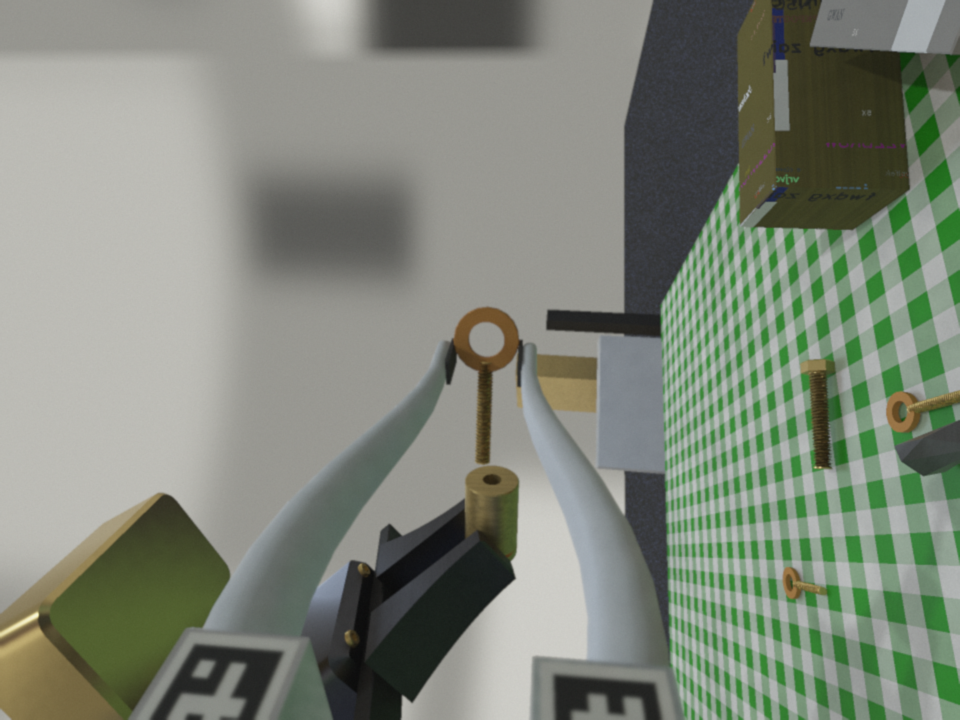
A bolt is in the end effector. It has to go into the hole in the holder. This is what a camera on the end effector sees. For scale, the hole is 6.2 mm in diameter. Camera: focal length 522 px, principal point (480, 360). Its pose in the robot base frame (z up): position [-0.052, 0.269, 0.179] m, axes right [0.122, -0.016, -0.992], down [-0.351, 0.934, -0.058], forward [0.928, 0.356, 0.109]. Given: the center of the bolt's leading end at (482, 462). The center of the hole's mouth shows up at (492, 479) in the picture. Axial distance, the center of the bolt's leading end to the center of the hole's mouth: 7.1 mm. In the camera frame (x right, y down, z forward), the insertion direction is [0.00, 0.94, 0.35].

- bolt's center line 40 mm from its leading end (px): (486, 335)
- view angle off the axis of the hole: 56 degrees
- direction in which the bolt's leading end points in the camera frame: [-0.03, 0.98, 0.18]
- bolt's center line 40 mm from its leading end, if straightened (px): (482, 340)
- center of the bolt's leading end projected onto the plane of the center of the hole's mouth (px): (482, 481)

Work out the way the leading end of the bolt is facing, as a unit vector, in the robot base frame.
[-0.19, 0.98, -0.01]

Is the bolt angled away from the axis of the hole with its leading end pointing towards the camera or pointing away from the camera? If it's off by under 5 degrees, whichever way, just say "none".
towards

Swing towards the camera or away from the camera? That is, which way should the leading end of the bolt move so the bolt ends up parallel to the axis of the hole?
away

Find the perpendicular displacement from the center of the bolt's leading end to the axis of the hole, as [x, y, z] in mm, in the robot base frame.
[1.5, 0.0, -2.9]

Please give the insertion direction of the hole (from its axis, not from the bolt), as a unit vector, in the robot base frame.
[0.00, 1.00, -0.01]
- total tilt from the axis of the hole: 11 degrees
